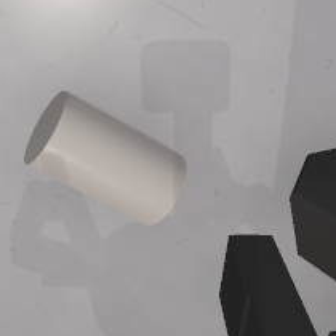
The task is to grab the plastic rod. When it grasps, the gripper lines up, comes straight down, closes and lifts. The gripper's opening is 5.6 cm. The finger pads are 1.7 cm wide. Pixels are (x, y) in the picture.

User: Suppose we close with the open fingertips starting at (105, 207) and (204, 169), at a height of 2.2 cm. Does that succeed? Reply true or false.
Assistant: false
